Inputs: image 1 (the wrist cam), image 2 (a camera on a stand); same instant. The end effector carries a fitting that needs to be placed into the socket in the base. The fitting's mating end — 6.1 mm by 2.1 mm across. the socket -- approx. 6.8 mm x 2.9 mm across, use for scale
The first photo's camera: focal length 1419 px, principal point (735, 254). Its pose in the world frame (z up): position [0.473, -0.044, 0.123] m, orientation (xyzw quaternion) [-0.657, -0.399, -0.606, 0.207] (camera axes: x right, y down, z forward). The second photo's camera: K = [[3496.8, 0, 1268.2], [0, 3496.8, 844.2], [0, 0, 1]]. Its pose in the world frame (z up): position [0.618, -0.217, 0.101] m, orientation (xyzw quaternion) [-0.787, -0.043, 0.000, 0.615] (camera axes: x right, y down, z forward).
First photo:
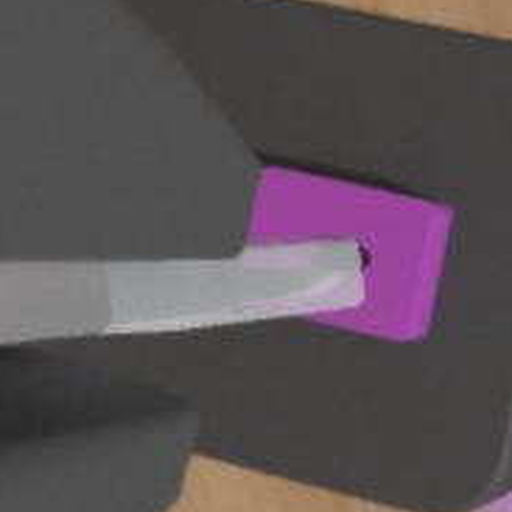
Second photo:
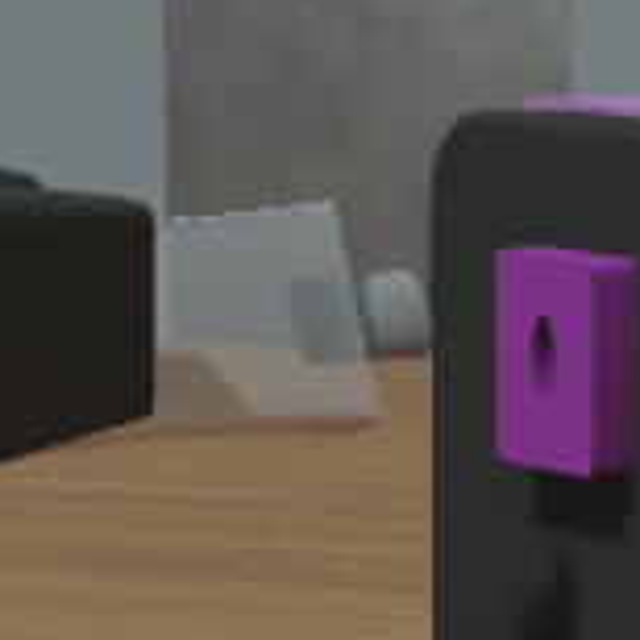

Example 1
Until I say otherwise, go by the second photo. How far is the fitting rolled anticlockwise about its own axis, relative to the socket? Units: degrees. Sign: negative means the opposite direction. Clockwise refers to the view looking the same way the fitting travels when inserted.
20
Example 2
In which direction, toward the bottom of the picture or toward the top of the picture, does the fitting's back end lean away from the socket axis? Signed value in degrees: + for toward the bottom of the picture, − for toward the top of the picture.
1
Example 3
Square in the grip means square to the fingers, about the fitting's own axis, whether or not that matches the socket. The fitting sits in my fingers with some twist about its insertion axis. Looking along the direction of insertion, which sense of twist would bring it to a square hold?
Clockwise
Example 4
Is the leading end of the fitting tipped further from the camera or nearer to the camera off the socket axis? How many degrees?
1° further
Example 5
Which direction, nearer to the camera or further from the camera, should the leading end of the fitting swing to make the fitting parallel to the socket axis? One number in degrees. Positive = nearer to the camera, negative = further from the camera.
1
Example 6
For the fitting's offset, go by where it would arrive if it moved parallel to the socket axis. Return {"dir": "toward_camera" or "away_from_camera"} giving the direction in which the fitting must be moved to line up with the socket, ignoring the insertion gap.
{"dir": "away_from_camera"}
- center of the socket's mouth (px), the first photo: (333, 252)
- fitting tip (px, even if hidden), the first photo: (306, 281)
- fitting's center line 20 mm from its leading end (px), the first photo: (141, 290)
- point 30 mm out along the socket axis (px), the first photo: (109, 245)
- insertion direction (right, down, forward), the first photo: [0.18, 0.01, 0.98]
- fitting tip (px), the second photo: (419, 314)
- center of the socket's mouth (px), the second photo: (543, 362)
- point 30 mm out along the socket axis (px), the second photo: (173, 382)
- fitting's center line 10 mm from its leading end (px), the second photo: (296, 321)
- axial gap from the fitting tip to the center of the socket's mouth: 12 mm
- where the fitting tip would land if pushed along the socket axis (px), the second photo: (555, 308)
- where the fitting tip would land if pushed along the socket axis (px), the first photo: (374, 281)
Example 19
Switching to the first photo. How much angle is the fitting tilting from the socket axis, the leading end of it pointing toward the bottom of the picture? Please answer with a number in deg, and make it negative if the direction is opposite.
-1
